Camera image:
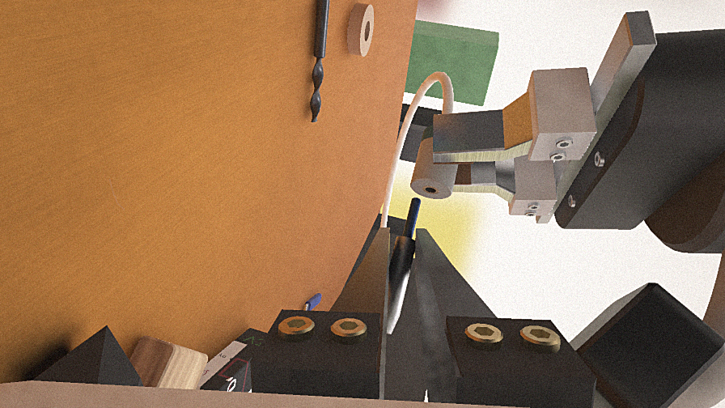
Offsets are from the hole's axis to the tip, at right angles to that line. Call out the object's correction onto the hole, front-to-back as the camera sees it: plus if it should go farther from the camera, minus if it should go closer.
-7.3 mm

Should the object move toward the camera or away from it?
toward

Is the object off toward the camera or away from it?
away

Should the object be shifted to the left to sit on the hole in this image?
No

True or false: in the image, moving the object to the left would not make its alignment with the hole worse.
False

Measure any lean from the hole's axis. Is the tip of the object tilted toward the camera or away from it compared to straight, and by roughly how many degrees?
Toward the camera, 2°
